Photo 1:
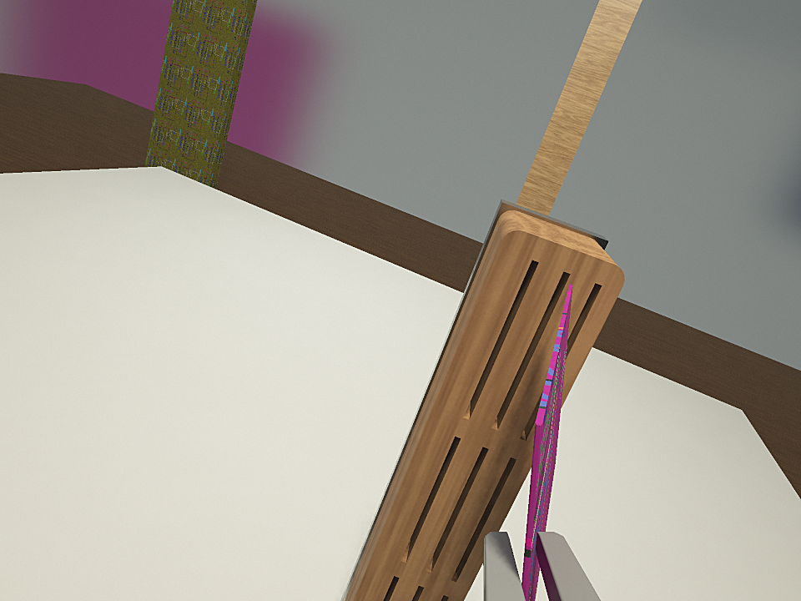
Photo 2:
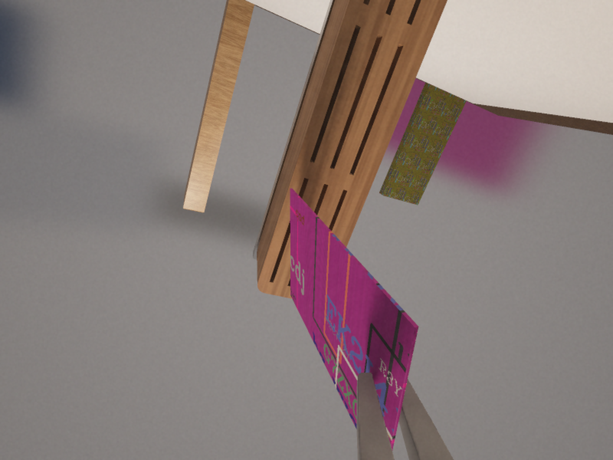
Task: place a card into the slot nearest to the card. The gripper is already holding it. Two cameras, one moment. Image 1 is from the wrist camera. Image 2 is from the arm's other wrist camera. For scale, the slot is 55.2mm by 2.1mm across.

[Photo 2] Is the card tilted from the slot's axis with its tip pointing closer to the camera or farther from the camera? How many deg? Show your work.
Tip at (291, 245)
50 mm back along its center line: (336, 317)
If it were straight, that would be at (307, 314)
The difference has a component of 12.1 px farther from the camera
At about 2.56 px/mm, that's 12.1 / 2.56 = 4.7 mm
Its back end leans asin(4.7 / 50) = 5° that way, so its tip points closer to the camera
=> 5 deg closer

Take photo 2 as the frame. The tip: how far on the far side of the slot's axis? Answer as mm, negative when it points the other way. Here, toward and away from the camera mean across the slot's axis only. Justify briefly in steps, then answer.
Photo 2: tip at (291, 245), slot at (287, 233)
Photo 1: tip at (562, 377), slot at (558, 366)
Let g be the gap along the axis, d the offset away from photo 2's camera, and s the offset to the right in photo 2
s ≈ 0.2 mm
In photo 2 it looks 5.7 mm out along the axis: 0.41 g + 0.91 d = 5.7
In photo 1 it looks 3.2 mm out along the axis: 0.43 g - 0.89 d - 0.14 s = 3.2
Solving: g = 10.6 mm, d = 1.5 mm
=> 1.5

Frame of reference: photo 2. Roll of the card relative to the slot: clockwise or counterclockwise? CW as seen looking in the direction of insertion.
counterclockwise
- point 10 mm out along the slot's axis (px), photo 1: (563, 381)
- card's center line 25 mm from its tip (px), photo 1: (555, 414)
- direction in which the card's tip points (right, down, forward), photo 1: [0.33, -0.23, 0.92]
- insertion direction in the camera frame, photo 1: [0.14, -0.30, 0.94]
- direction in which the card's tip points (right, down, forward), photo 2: [-0.33, -0.42, 0.84]
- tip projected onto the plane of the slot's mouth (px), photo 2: (288, 236)
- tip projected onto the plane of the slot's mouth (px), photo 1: (557, 361)

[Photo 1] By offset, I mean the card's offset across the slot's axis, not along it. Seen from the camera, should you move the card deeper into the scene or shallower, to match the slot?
Deeper

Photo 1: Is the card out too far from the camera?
No
